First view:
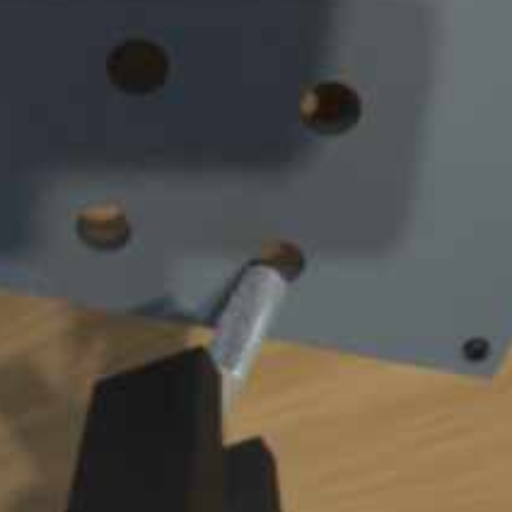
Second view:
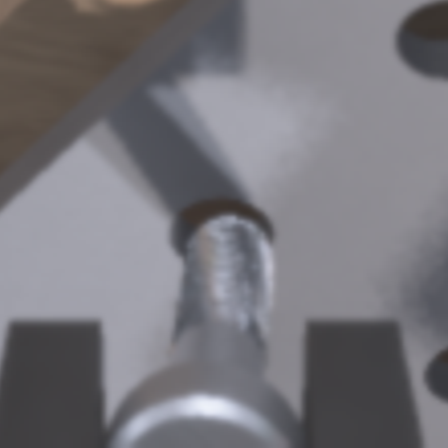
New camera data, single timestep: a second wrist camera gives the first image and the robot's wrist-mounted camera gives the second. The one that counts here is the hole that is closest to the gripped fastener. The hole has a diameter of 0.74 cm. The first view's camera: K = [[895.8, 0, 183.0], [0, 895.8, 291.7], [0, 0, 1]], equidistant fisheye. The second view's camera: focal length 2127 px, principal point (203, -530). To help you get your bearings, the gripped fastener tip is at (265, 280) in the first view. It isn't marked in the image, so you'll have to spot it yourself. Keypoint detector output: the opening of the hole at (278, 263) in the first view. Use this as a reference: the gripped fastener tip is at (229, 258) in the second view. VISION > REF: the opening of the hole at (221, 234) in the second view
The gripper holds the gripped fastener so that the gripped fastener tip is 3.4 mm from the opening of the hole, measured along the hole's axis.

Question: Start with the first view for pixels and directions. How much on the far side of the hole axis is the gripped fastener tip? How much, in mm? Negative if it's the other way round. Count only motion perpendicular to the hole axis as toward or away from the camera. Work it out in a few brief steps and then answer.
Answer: The first view: tip at (265, 280), hole at (278, 263)
The second view: tip at (229, 258), hole at (221, 234)
Let g be the gap along the axis, d the offset away from the first view's camera, and s the offset to the right in the first view
s ≈ -1.8 mm
In the first view it looks 2.1 mm out along the axis: 0.59 g + 0.8 d + 0.01 s = 2.1
In the second view it looks 1.5 mm out along the axis: 0.76 g - 0.21 d + 0.61 s = 1.5
Solving: g = 3.4 mm, d = 0.1 mm
So: 0.1
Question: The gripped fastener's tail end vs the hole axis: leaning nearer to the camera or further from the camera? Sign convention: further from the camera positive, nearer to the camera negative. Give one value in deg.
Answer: 13
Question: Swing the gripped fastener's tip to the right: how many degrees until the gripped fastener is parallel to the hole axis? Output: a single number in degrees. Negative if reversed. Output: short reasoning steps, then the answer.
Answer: Tip at (265, 280)
10 mm back along its center line: (236, 339)
If it were straight, that would be at (269, 330)
The difference has a component of 34.0 px to the left
At about 8.08 px/mm, that's 34.0 / 8.08 = 4.2 mm
Its tail end leans asin(4.2 / 10) = 25° that way, so its tip points to the right
So: -25
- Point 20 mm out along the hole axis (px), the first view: (287, 365)
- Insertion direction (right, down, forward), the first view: [0.03, -0.62, 0.79]
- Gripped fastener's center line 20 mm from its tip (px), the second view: (213, 399)
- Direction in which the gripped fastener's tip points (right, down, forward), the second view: [0.06, -0.04, 1.00]
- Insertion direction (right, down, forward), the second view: [0.00, -0.50, 0.87]
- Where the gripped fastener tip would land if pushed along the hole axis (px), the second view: (228, 217)
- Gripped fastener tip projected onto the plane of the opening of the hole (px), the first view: (264, 265)
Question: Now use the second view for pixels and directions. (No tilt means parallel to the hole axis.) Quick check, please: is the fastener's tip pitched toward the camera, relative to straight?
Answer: No
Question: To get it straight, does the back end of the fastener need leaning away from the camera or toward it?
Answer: Away from the camera
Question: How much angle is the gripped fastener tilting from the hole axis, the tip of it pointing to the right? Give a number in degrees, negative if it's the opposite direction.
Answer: 3
